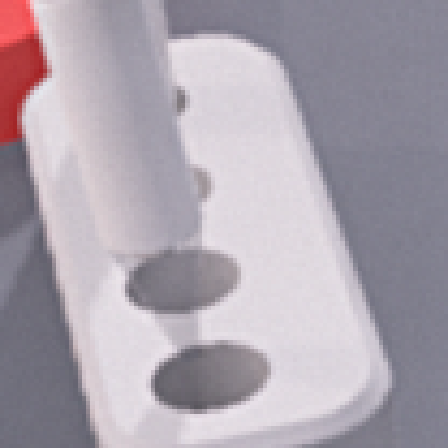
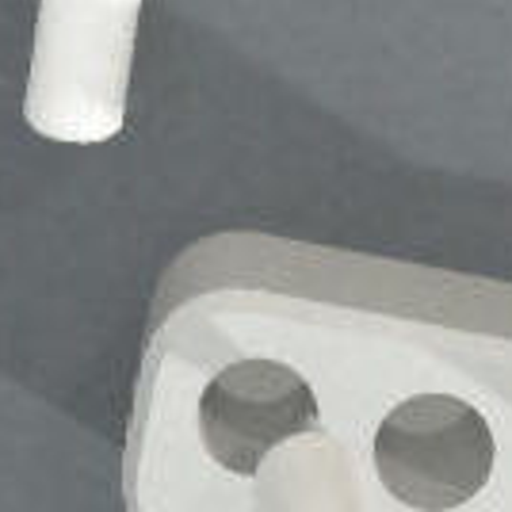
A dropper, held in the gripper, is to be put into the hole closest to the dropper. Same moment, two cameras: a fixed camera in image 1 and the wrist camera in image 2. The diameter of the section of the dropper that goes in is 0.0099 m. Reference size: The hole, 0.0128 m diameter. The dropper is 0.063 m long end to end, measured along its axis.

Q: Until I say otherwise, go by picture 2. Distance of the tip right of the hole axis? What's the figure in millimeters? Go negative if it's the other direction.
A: 4.0

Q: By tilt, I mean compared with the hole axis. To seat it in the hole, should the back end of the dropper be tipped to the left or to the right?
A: left

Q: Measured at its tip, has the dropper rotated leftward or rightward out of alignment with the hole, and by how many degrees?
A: Leftward, 3.5°

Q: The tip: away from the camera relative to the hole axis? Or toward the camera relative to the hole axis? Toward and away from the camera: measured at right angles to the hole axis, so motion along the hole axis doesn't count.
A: Toward

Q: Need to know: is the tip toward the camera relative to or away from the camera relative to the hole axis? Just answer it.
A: Toward

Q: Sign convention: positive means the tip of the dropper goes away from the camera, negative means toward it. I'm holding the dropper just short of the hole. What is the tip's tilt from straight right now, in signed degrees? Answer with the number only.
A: 3.7

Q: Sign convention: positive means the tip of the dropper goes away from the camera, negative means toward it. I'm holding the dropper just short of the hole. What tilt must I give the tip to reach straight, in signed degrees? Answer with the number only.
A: -3.7

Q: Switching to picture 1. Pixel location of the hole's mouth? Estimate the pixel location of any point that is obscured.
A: [210, 376]

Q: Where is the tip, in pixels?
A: [190, 357]

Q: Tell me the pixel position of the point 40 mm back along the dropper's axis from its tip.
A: [95, 26]

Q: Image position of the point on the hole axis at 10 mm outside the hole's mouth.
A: [195, 297]

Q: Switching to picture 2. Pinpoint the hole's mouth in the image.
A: [257, 417]

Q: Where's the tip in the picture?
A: [296, 412]

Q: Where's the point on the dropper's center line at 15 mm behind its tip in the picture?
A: [308, 481]

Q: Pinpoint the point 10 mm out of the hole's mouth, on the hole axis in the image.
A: [257, 469]

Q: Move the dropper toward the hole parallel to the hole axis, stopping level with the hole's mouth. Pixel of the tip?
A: [296, 410]

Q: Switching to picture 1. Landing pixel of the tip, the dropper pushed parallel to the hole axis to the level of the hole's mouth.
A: [190, 359]
